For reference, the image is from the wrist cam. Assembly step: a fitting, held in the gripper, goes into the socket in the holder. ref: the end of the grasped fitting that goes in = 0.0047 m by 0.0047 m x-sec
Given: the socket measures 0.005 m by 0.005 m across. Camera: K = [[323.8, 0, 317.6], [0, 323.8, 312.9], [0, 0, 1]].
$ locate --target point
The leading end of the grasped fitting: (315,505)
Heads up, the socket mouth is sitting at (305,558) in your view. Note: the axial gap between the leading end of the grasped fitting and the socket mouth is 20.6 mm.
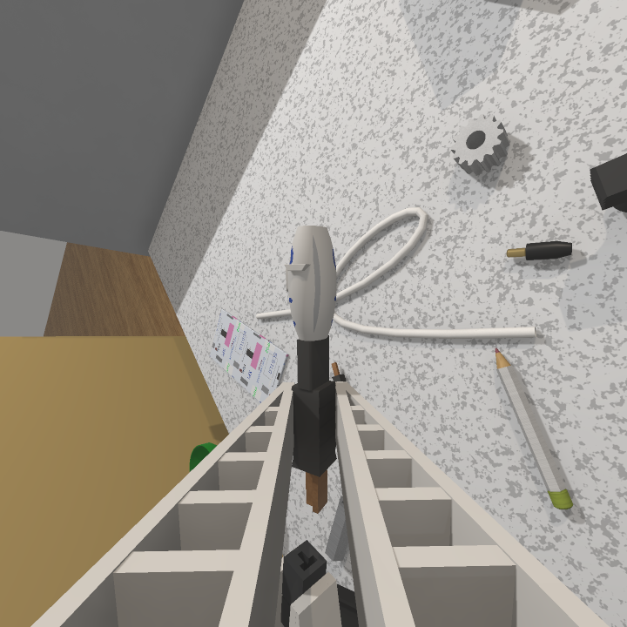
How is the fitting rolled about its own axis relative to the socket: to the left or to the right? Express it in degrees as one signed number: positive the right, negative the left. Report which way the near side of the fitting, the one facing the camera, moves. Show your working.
Across its tip, its midline runs from (307,502) to (322,508)
Matched to the socket, that would run from (309,500) to (321,510)
So it's rolled about 16° to the right
So: 16

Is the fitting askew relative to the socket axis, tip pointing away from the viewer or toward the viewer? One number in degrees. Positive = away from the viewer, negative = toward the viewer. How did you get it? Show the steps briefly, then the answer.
If it were straight, the fitting would be seen about 48° from end-on
It's seen about 52° from end-on
Its back end leans 52 - 48 = 4° away from the viewer, so its tip points toward the viewer
So: -4

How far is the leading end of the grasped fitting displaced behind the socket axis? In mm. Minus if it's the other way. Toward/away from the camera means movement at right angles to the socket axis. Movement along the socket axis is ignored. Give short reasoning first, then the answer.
Tip at (315,505), socket at (305,558)
Gap along the axis ≈ 20.6 mm
Pushed straight in, it lands at (310,569)
Its miss has a component of 10.4 px toward the viewer
Scale that way ≈ 3.42 px/mm
Offset = 10.4 / 3.42 = 3.0 mm
So: -3.0

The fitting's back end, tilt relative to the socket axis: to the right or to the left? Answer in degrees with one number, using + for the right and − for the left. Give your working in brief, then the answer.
Tip at (315,505)
50 mm back along its center line: (313,316)
If it were straight, that would be at (327,319)
The difference has a component of 14.0 px to the left
At about 4.21 px/mm, that's 14.0 / 4.21 = 3.3 mm
Its back end leans asin(3.3 / 50) = 4° that way, so its tip points to the right
So: -4
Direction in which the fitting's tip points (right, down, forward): [0.01, 0.99, 0.13]
